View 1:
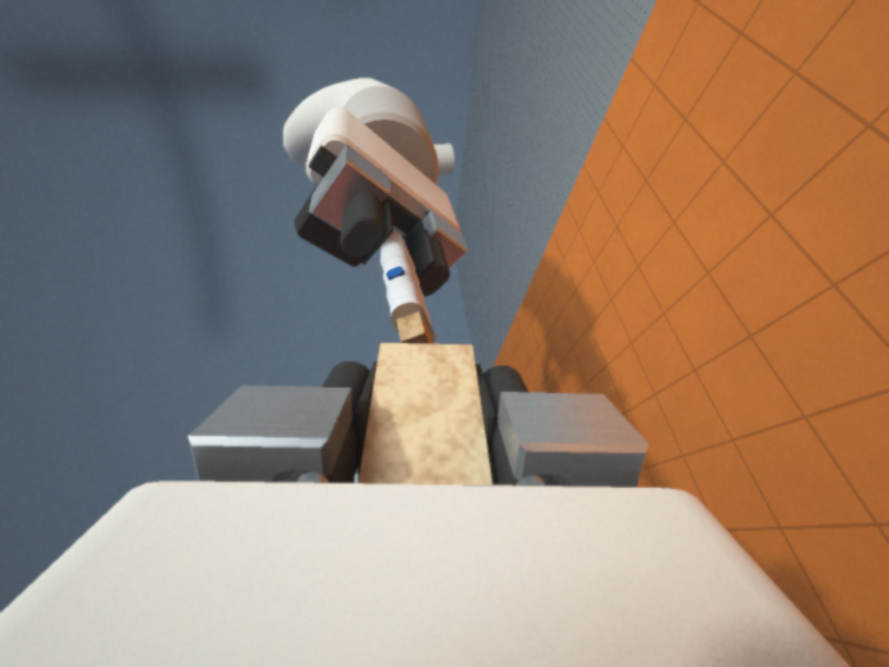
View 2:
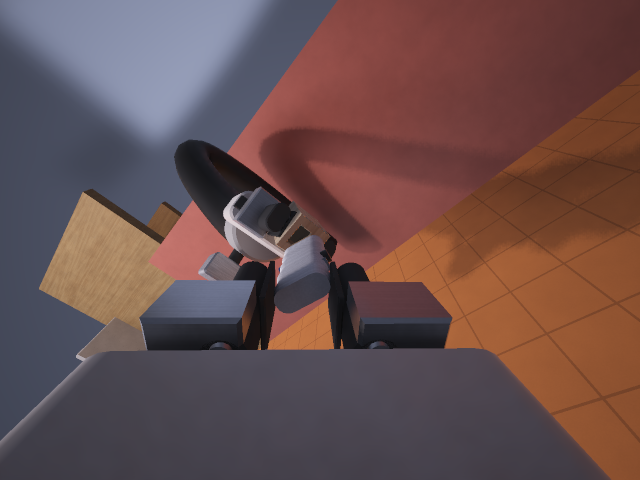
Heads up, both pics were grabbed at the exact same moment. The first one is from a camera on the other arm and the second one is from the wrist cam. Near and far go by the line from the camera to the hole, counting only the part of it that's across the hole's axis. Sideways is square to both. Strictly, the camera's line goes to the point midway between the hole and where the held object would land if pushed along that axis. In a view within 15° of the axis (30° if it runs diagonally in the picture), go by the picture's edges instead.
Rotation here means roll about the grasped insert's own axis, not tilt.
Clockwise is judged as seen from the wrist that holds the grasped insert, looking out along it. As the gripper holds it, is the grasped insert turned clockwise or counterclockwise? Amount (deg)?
31 deg counterclockwise
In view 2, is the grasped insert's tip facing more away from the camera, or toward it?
away
